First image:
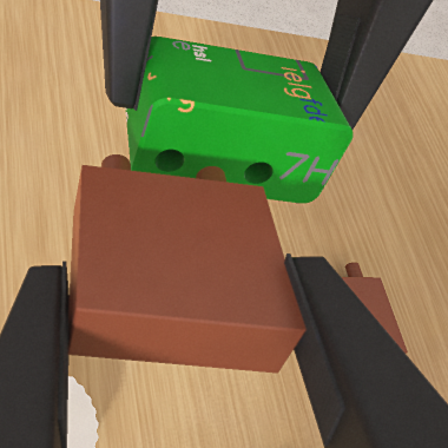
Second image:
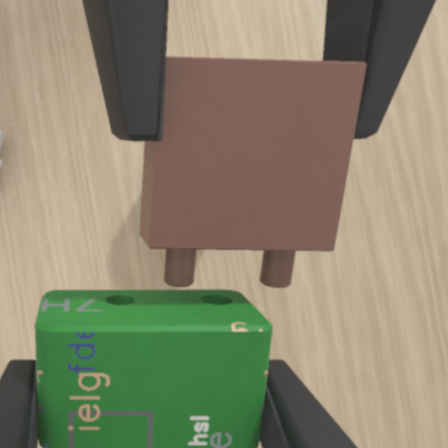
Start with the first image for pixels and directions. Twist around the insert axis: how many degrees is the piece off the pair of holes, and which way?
2.2°, counterclockwise

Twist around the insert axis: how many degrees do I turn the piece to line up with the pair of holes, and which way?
2.2°, clockwise

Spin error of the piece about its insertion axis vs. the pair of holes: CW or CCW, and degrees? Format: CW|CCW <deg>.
CCW 2.2

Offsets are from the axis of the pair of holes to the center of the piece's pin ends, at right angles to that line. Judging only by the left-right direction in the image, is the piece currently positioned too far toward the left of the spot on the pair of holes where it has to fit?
Yes

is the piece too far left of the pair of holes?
yes

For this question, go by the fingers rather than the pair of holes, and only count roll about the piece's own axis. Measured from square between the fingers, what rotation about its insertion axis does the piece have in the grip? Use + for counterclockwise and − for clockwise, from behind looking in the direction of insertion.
-10.1°

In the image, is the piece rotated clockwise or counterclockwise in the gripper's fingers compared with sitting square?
clockwise

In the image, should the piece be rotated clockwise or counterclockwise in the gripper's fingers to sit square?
counterclockwise

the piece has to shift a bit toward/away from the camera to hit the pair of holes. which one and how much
away, 6 mm

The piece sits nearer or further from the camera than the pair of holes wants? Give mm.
Nearer, 6 mm.
